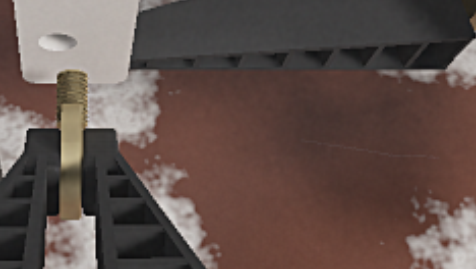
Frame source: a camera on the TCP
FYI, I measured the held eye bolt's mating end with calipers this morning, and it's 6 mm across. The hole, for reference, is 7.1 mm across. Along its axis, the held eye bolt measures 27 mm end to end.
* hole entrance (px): (57, 42)
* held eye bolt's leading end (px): (72, 75)
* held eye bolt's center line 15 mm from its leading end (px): (71, 151)
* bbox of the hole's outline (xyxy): [38, 33, 76, 50]
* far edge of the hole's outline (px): (57, 50)
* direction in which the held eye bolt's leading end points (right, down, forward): [-0.04, -0.90, 0.43]
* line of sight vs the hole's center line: 64°
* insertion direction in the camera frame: [-0.04, -0.90, 0.43]
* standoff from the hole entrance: 5 mm
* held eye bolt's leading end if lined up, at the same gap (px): (57, 64)
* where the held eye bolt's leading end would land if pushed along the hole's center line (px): (72, 53)
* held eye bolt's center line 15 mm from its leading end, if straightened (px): (71, 151)
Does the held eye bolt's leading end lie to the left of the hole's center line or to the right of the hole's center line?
right
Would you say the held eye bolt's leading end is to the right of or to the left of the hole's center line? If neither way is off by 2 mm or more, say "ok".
right
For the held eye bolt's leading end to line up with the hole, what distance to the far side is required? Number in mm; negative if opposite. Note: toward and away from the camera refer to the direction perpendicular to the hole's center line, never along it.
-4
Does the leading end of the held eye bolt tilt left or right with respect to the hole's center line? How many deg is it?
0°
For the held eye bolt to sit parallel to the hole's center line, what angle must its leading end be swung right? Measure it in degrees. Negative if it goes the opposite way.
0
